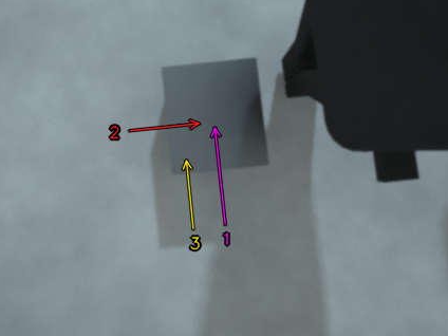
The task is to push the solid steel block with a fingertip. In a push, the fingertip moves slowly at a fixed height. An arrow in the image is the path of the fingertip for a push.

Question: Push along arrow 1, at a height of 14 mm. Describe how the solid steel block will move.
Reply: It slides along with almost no turn.
